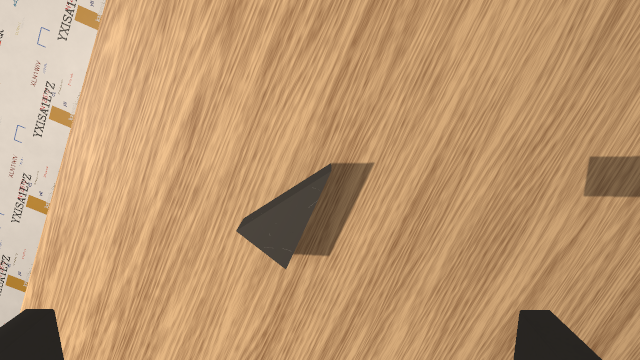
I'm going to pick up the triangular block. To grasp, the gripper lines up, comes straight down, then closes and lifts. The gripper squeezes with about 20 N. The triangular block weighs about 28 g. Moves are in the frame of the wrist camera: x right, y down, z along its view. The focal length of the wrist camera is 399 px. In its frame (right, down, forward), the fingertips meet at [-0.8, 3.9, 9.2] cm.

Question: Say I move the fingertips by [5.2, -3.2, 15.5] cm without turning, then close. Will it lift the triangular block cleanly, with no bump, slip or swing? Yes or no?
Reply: No
